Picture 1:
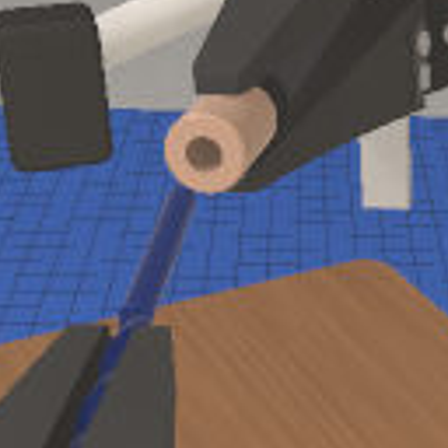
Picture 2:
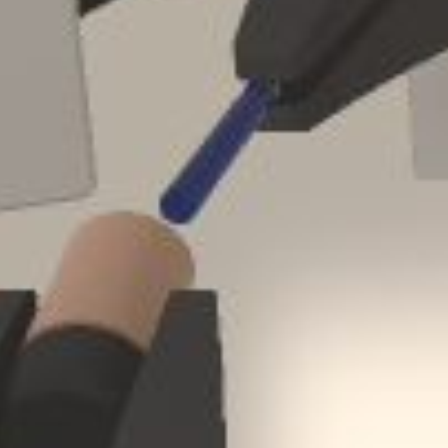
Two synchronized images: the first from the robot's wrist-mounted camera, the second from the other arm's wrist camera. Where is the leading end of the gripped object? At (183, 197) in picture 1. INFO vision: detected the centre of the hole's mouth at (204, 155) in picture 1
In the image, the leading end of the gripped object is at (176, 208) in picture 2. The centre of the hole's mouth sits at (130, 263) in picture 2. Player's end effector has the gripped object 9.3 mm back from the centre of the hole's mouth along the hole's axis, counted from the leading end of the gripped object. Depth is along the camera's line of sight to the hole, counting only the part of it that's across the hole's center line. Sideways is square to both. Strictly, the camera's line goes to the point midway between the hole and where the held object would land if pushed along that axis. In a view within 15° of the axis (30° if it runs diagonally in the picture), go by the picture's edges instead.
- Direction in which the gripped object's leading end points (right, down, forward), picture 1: [0.03, -0.46, 0.89]
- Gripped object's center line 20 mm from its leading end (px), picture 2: (233, 130)
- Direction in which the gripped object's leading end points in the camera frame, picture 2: [-0.11, 0.33, -0.94]
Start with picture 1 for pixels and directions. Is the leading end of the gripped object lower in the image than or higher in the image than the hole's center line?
Lower
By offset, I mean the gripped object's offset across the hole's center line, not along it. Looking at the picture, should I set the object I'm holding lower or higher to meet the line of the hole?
higher
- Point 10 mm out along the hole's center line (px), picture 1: (179, 182)
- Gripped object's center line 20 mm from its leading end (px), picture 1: (149, 282)
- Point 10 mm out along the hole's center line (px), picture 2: (152, 204)
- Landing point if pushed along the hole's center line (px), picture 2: (157, 264)
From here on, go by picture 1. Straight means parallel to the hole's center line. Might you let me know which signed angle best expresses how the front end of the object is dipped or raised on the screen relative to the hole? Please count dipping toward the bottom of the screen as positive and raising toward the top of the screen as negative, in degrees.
-6.2°
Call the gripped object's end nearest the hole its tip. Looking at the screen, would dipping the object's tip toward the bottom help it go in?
Yes
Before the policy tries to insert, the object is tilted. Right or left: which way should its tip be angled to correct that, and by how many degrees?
Right, 7.7 degrees
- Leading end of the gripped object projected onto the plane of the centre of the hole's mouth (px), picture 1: (205, 171)
